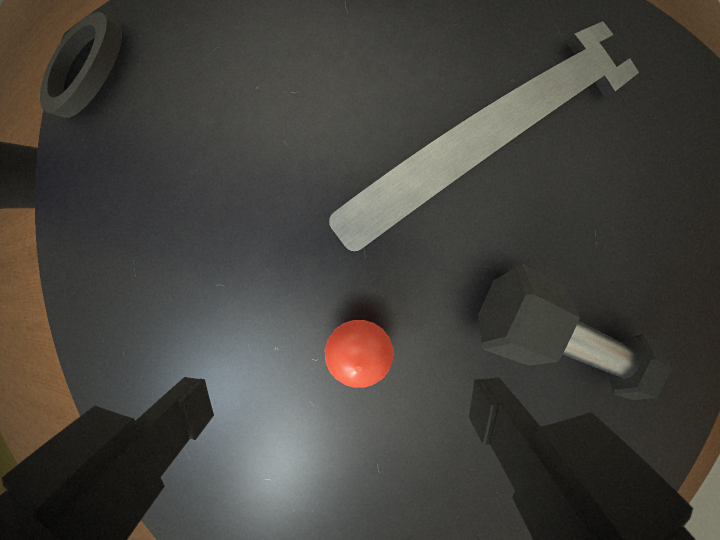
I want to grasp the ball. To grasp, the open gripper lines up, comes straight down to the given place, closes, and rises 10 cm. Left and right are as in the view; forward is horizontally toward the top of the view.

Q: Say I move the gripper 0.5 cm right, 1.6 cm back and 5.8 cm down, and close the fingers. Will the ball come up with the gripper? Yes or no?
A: No

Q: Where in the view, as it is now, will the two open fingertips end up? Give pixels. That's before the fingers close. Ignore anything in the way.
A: (274, 366) and (440, 363)

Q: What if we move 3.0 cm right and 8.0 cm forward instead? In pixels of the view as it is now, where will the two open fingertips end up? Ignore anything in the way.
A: (286, 134) and (568, 146)

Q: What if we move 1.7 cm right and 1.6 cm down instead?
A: (271, 380) and (499, 371)
